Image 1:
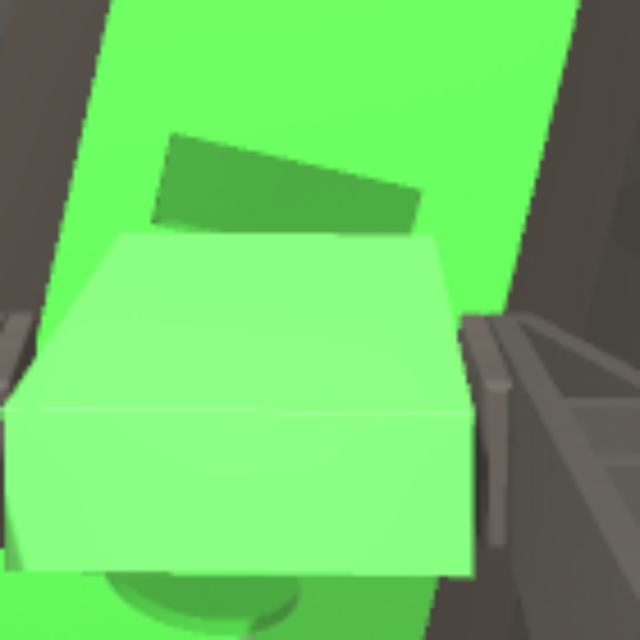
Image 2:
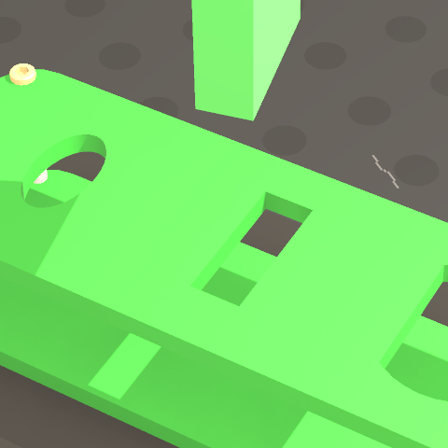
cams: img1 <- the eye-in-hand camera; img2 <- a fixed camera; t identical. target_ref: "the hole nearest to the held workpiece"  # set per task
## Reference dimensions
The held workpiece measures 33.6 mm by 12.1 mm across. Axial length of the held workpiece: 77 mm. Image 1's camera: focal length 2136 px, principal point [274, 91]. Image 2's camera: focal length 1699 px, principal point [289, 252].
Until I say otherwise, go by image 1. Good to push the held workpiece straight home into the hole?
No. Turn the held workpiece 13° clockwise, as seen from its rear end. Then push it straight in.
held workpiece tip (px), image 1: [276, 289]
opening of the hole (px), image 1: [286, 207]
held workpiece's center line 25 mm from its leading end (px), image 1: [267, 338]
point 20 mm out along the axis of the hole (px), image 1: [283, 233]
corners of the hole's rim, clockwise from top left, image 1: [171, 132], [422, 189], [400, 281], [150, 224]
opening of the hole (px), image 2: [252, 247]
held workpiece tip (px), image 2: [249, 63]
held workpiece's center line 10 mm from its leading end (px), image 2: [249, 24]
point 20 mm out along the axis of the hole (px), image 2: [251, 184]
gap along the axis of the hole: 55.1 mm
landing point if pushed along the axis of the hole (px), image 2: [253, 247]
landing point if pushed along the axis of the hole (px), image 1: [286, 206]
